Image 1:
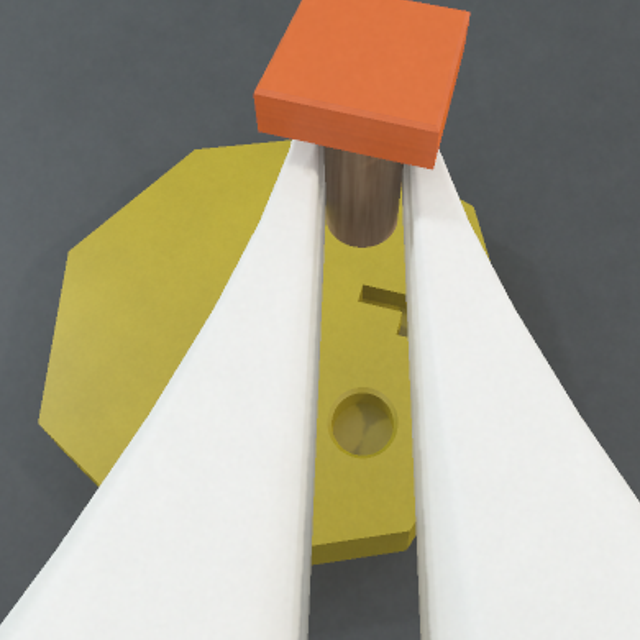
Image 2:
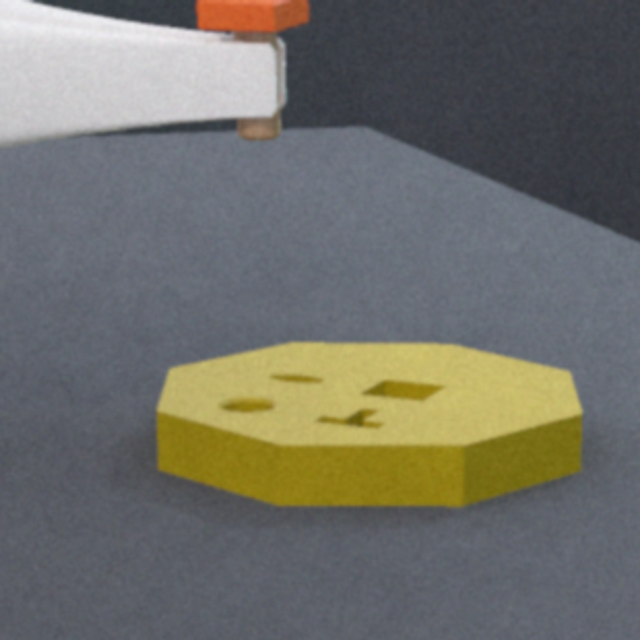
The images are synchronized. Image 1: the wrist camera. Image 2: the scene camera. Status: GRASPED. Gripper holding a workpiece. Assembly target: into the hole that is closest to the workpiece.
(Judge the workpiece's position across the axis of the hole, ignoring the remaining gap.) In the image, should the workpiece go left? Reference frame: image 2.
Yes
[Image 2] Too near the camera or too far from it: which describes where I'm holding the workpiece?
Too near the camera.
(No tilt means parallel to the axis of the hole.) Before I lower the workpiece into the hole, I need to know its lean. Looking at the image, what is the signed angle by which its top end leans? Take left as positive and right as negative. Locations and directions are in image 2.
2°
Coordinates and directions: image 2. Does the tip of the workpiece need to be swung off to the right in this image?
No.
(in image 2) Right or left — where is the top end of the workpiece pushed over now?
It is pushed over to the left.
